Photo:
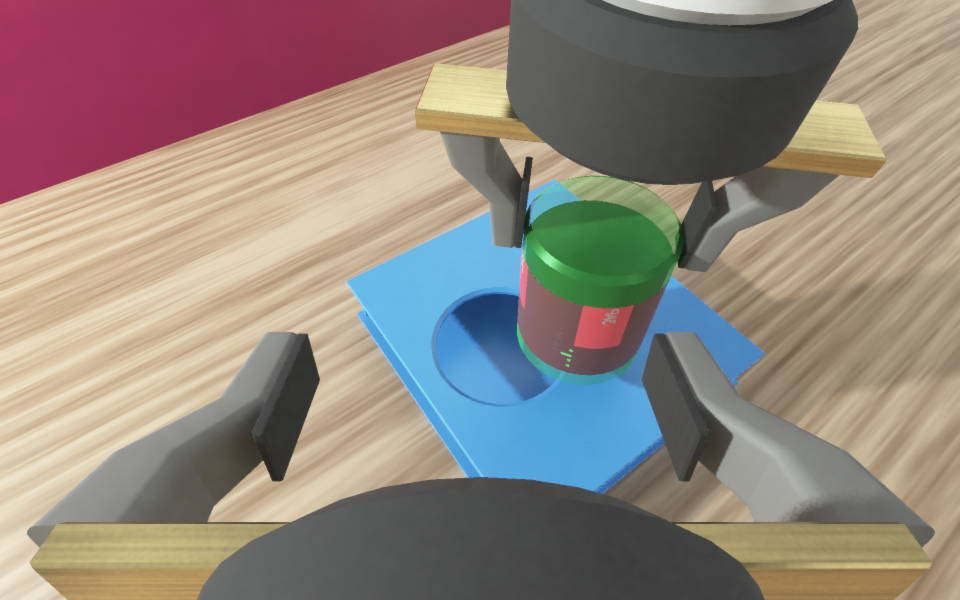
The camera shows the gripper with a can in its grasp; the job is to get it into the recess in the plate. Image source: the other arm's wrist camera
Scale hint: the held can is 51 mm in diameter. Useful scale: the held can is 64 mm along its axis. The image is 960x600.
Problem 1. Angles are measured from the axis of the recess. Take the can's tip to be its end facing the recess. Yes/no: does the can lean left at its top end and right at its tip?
yes
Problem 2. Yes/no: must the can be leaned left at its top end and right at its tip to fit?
no
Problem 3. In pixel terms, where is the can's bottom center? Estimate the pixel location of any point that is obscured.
[576, 333]
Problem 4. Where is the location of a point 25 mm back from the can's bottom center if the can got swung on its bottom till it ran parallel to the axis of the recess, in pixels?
[587, 298]
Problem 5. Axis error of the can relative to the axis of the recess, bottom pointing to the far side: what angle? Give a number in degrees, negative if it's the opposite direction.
-1
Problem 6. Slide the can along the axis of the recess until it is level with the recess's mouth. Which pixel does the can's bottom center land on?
[570, 354]
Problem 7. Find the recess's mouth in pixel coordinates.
[501, 341]
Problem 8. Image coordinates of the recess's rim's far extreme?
[513, 291]
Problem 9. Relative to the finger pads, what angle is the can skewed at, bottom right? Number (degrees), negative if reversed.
2
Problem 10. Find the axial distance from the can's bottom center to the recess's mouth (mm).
17
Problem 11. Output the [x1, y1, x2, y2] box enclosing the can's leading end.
[521, 291, 632, 382]
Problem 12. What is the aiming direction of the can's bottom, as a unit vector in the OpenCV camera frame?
[0.02, 0.61, 0.79]
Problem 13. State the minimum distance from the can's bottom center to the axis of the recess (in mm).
32
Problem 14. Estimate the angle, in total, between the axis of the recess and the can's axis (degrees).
2
